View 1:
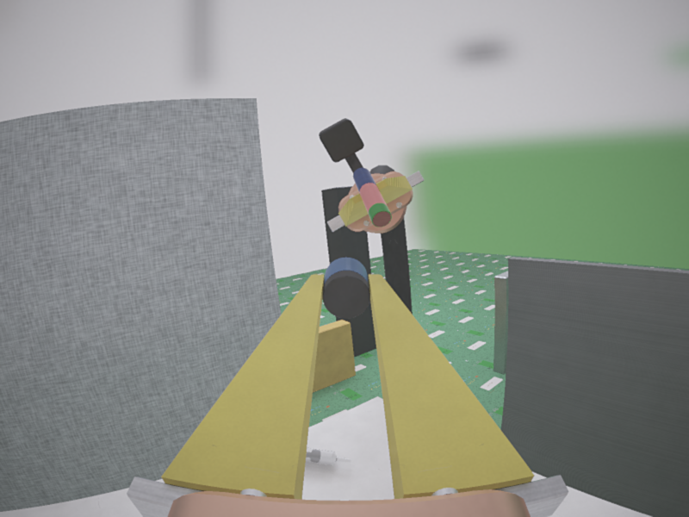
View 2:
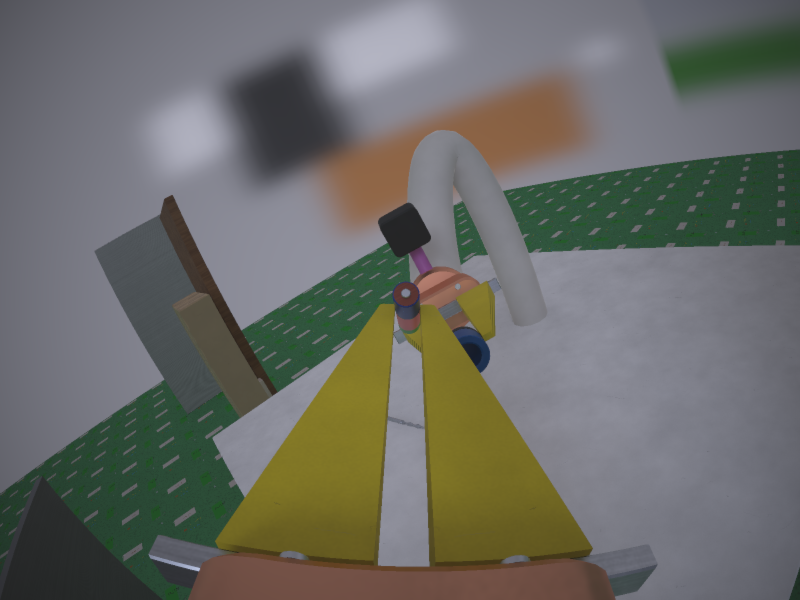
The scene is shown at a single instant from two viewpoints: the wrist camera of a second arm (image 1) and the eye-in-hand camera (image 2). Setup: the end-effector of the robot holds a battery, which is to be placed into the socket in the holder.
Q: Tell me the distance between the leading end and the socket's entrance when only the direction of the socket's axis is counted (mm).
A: 3 mm

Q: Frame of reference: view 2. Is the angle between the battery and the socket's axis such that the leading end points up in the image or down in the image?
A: Down

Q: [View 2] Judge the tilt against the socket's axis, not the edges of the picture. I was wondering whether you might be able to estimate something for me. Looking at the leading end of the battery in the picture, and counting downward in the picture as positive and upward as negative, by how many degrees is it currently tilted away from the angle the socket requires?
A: +25°

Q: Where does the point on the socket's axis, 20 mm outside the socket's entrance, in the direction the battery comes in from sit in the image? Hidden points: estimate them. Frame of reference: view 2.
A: (474, 367)

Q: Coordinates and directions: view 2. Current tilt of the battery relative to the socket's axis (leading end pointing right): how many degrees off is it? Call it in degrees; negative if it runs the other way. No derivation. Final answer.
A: 1

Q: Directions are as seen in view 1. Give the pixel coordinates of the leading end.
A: (381, 219)

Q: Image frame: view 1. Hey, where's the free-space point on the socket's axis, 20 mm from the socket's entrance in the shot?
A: (345, 262)

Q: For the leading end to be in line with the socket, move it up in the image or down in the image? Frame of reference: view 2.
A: Down

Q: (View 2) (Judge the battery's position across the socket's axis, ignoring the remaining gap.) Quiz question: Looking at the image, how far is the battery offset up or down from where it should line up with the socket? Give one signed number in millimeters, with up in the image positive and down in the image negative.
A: +17 mm

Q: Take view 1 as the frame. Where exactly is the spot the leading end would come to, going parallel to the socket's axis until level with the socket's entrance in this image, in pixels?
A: (382, 221)

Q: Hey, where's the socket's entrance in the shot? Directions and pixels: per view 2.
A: (469, 356)

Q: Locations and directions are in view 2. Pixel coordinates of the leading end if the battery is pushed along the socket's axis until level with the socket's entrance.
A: (409, 322)

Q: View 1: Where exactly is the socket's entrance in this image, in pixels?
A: (346, 276)

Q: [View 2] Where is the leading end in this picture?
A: (409, 323)

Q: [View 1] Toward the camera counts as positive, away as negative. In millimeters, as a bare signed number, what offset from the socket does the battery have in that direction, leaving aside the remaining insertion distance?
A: 26

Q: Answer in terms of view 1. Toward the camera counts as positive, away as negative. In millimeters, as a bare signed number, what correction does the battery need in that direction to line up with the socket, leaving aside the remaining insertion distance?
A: -26

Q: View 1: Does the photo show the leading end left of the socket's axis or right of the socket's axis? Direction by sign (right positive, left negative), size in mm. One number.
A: 23

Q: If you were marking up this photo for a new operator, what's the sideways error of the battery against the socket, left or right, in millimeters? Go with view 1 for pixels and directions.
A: Right, 23 mm
